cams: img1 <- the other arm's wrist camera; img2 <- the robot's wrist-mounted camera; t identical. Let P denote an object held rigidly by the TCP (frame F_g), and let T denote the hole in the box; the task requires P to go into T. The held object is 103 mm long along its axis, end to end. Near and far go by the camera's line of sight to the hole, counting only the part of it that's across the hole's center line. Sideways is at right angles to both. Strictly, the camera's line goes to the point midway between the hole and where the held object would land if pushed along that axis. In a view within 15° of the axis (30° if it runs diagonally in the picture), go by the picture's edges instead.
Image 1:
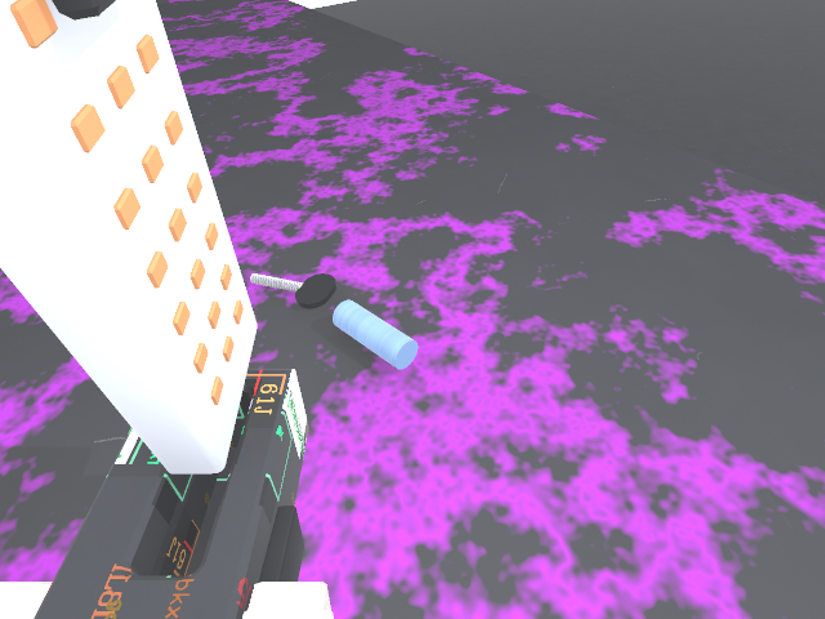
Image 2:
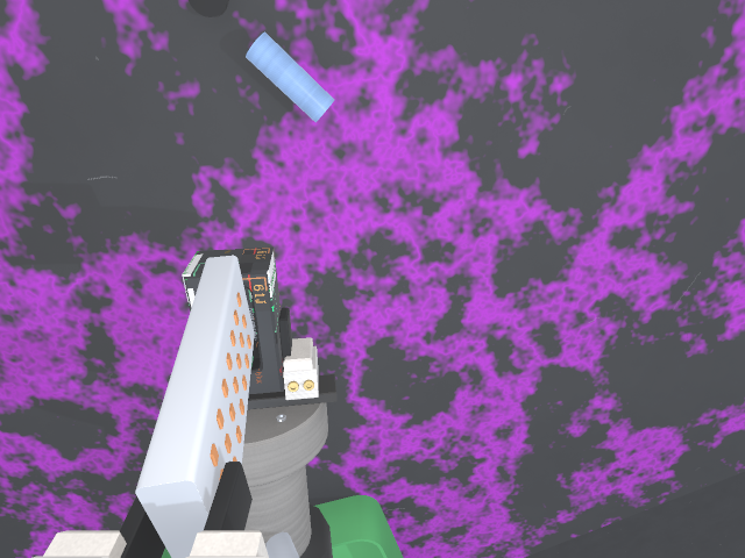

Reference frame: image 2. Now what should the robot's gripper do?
Swing the object's back end 5° to the left and 6° nearer to the camera, pivoting on its tip. Move the object 0.8 cm to the right and 1.8 cm further from the camera. Then slide it straight in.

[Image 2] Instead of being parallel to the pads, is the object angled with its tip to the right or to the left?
Left
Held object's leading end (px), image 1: (217, 388)
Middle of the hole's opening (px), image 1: (198, 467)
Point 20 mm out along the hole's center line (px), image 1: (169, 414)
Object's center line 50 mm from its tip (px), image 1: (144, 237)
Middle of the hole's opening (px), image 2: (240, 332)
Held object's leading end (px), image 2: (231, 299)
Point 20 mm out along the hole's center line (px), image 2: (233, 357)
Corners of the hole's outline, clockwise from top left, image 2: (217, 290), (249, 288), (261, 370), (232, 372)
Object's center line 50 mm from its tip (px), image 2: (216, 381)
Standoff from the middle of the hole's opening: 0.4 cm
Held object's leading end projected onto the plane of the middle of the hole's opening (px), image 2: (233, 295)
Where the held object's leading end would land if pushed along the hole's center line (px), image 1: (221, 398)

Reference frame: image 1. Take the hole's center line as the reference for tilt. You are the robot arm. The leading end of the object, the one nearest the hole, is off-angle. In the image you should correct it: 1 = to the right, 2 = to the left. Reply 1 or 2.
2

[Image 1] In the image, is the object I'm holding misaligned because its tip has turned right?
Yes
